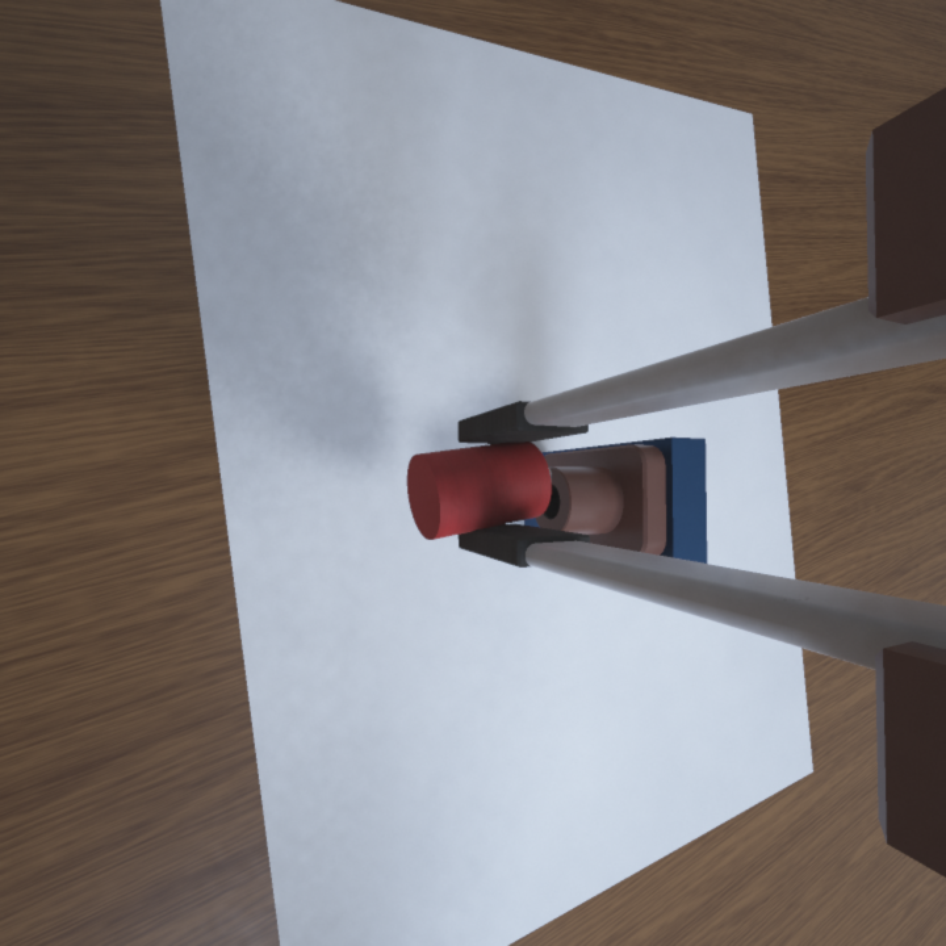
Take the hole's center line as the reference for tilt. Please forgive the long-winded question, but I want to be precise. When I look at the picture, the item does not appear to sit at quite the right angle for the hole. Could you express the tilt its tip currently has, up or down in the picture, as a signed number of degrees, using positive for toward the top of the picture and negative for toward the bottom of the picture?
+8°
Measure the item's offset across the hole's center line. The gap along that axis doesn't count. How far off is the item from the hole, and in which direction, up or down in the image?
7.0 mm up
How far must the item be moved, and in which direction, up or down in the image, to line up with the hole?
7.0 mm down
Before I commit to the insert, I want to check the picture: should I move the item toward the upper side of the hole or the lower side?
Move it toward the lower side in the picture.
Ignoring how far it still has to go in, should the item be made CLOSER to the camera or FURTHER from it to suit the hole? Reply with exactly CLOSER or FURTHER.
FURTHER
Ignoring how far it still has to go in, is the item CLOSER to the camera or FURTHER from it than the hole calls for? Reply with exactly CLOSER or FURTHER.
CLOSER
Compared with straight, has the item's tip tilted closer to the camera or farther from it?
Farther from the camera.
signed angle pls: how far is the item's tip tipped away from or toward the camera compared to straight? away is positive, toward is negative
+3°
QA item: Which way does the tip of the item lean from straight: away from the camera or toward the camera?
The tip leans 3° away from the camera.
